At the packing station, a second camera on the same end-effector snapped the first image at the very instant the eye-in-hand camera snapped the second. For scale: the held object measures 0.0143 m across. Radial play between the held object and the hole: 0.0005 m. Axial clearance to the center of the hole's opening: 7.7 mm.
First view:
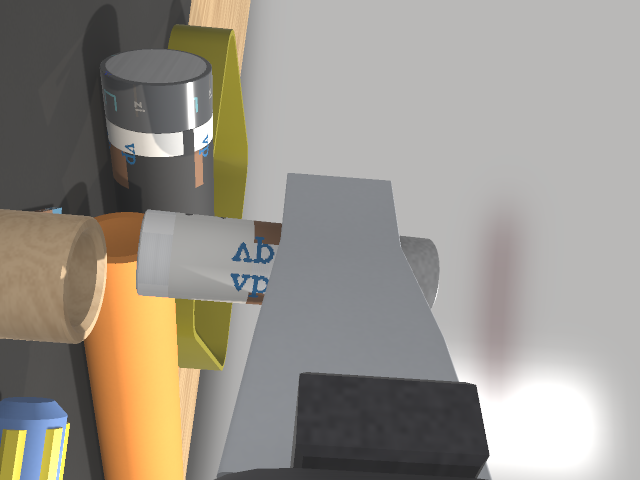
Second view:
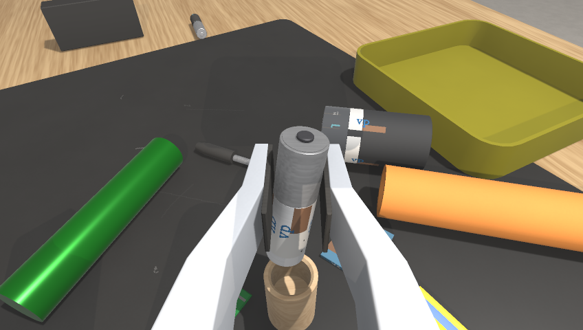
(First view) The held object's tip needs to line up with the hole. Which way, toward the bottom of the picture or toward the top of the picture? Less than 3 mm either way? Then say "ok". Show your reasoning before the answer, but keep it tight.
Tip at (141, 252), hole at (87, 279)
Gap along the axis ≈ 7.7 mm
Pushed straight in, it lands at (94, 248)
Its miss has a component of 31.9 px toward the top of the picture
Scale that way ≈ 6.13 px/mm
Offset = 31.9 / 6.13 = 5.2 mm
Final answer: down

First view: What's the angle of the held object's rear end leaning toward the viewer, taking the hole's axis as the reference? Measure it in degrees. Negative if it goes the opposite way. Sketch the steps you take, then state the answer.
If it were straight, the held object would be seen about 76° from end-on
It's seen about 85° from end-on
Its rear end leans 85 - 76 = 9° away from the viewer, so its tip points toward the viewer
Final answer: -9

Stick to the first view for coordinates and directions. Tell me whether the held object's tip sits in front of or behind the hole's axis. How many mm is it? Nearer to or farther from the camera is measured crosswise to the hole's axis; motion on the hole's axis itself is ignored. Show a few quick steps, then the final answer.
The first view: tip at (141, 252), hole at (87, 279)
The second view: tip at (285, 251), hole at (290, 274)
Let g be the gap along the axis, d the offset away from the first view's camera, and s the offset downward in the first view
s ≈ -5.2 mm
In the first view it looks 7.9 mm out along the axis: 0.95 g + 0.32 d + 0.01 s = 7.9
In the second view it looks -2.0 mm across the axis (right is positive): 0.75 d + 0.66 s = -2.0
Solving: g = 7.7 mm, d = 1.9 mm
Final answer: behind, 1.9 mm

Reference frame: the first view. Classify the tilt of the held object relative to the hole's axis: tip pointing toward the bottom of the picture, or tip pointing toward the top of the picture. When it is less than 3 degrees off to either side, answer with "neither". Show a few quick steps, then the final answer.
Tip at (141, 252)
50 mm back along its center line: (425, 277)
If it were straight, that would be at (440, 275)
The difference has a component of 2.1 px toward the bottom of the picture
At about 5.72 px/mm, that's 2.1 / 5.72 = 0.4 mm
Its rear end leans asin(0.4 / 50) = 0° that way
Final answer: neither
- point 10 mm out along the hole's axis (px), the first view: (149, 284)
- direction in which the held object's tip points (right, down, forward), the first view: [-0.98, -0.10, -0.20]
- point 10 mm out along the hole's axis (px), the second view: (290, 260)
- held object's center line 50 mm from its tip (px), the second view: (305, 138)
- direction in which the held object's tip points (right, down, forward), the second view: [-0.12, 0.78, 0.61]
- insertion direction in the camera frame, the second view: [0.01, 0.72, 0.70]
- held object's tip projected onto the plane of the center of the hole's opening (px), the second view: (285, 262)

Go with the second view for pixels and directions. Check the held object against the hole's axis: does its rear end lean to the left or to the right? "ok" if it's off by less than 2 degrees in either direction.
right
